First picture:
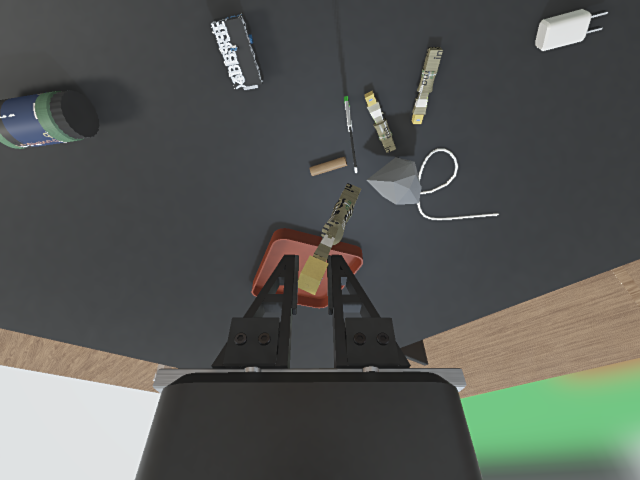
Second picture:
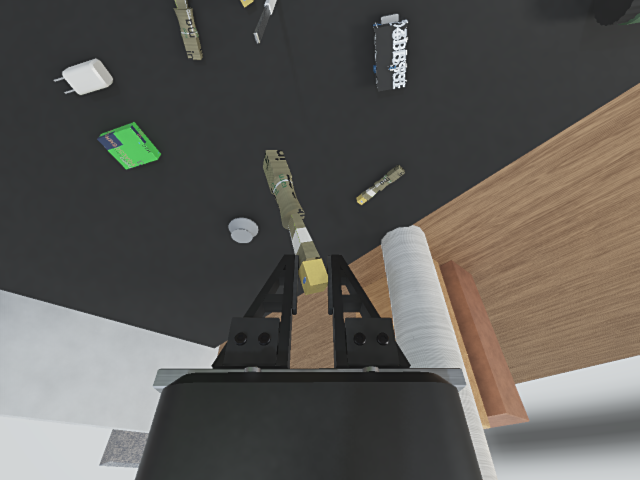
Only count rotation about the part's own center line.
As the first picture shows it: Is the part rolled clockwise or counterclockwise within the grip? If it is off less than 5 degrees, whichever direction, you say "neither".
clockwise
